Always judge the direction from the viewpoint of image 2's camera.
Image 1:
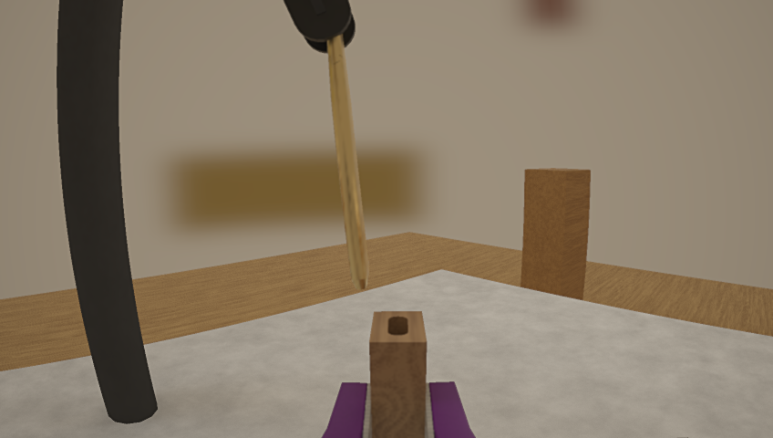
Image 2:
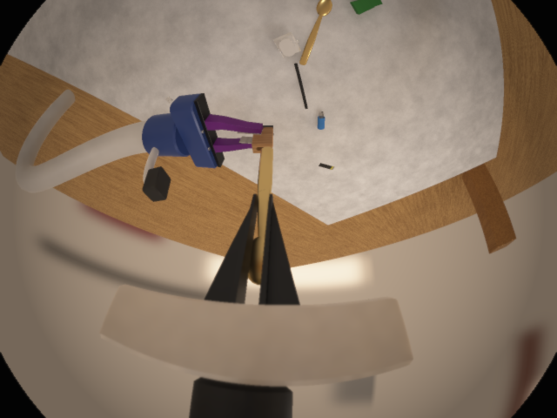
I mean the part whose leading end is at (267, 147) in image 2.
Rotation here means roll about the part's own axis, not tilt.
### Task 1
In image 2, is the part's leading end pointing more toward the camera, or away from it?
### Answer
Away
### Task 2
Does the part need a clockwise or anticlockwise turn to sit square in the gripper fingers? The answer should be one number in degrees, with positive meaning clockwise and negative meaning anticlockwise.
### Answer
0
